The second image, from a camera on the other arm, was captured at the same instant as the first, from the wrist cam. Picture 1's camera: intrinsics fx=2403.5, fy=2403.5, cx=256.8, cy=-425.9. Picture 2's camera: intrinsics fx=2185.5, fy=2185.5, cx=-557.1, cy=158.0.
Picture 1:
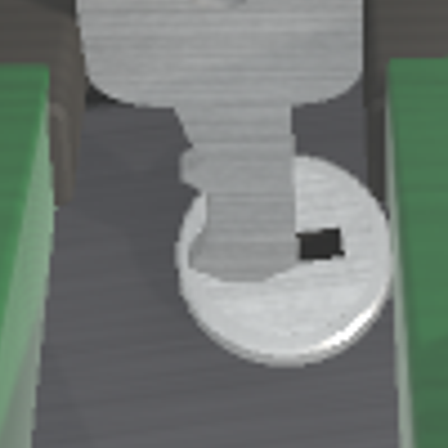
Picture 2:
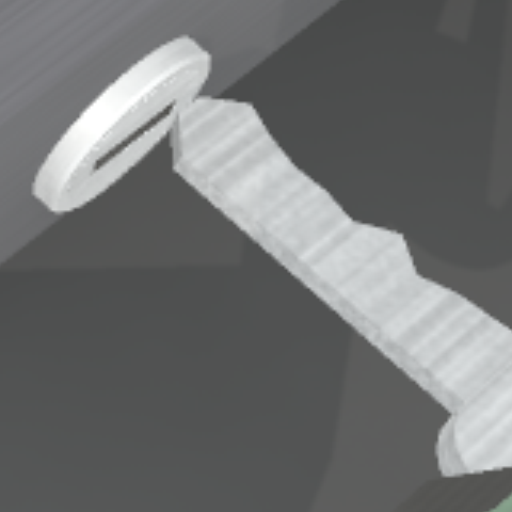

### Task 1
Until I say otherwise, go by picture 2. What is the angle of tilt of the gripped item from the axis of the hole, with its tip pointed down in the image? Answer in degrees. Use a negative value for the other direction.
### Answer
1.0
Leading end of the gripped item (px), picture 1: (243, 271)
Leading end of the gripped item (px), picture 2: (185, 111)
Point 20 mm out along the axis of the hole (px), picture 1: (282, 132)
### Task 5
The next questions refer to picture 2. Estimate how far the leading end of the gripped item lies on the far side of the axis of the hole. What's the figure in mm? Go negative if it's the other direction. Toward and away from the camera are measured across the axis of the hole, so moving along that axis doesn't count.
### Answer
0.2
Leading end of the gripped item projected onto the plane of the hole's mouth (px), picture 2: (171, 99)
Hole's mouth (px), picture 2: (133, 136)
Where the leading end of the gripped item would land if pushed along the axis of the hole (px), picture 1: (243, 279)
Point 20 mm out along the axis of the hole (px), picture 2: (320, 307)
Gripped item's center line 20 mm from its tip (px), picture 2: (379, 278)
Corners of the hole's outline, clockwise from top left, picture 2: (96, 160), (177, 97), (169, 114), (88, 176)
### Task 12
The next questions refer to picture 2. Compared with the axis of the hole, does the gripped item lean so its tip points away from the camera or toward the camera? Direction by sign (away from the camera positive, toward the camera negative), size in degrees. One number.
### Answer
0.2
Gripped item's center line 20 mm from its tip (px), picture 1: (233, 157)
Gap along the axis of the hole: 1.5 mm
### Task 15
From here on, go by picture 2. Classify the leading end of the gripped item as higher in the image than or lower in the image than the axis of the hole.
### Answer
Higher
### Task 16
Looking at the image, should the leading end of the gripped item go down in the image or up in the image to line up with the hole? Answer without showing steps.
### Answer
Down
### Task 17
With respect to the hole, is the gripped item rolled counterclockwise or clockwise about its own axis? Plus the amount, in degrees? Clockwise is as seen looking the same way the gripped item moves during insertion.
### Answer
7.0° clockwise
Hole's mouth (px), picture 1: (285, 249)
